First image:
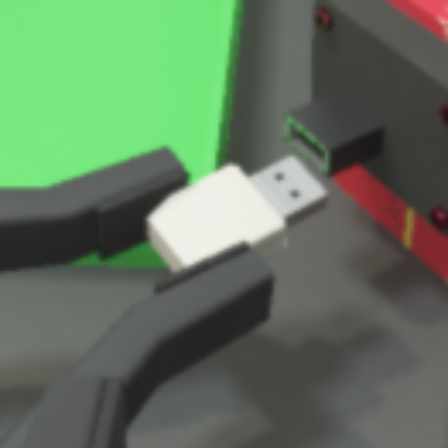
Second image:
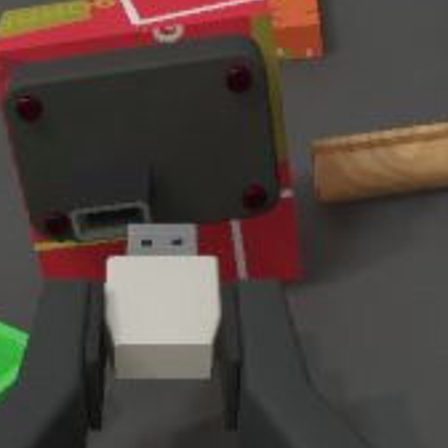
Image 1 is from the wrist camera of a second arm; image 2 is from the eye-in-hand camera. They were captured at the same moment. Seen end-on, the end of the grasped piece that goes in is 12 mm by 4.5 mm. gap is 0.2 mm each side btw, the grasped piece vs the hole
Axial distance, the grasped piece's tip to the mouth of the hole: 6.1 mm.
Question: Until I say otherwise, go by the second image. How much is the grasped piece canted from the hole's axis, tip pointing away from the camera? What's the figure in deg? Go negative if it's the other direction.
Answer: -5

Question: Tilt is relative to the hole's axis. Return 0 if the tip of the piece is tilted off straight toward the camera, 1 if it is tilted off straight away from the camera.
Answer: 0

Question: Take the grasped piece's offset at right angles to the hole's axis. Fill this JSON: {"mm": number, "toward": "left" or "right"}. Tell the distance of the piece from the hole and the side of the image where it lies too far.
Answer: {"mm": 9.3, "toward": "right"}

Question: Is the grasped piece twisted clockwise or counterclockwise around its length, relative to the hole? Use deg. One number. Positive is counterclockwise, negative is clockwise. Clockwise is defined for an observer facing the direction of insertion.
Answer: -9

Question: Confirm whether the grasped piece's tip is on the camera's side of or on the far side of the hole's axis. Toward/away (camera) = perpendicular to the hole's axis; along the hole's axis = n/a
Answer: camera's side

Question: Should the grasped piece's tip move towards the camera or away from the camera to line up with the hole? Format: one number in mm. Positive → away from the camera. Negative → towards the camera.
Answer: 1.9

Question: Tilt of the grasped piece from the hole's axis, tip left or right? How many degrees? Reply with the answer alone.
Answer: left, 1 degree
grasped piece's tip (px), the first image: (310, 180)
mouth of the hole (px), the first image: (306, 145)
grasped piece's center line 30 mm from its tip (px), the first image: (180, 249)
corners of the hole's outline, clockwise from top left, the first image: (289, 120), (325, 151), (324, 170), (289, 139)
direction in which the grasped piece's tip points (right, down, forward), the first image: [0.82, -0.41, 0.40]
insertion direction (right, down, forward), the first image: [0.82, -0.35, 0.46]
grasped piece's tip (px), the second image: (162, 232)
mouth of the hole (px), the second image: (111, 221)
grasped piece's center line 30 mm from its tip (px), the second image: (163, 351)
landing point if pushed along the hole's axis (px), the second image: (162, 214)
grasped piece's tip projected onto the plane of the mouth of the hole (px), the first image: (334, 169)
